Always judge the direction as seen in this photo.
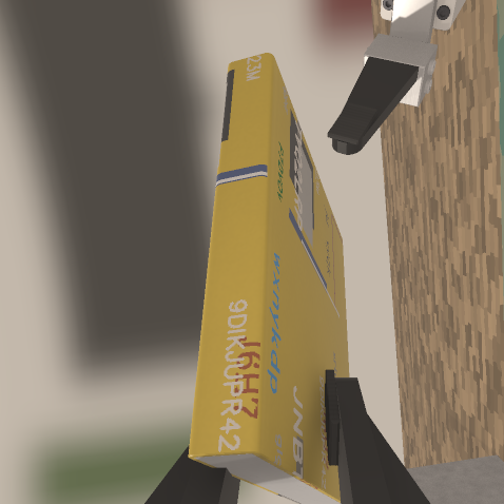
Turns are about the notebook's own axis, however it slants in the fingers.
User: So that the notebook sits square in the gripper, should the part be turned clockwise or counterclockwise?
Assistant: Clockwise

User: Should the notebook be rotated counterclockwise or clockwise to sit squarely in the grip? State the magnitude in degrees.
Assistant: Clockwise, 16°
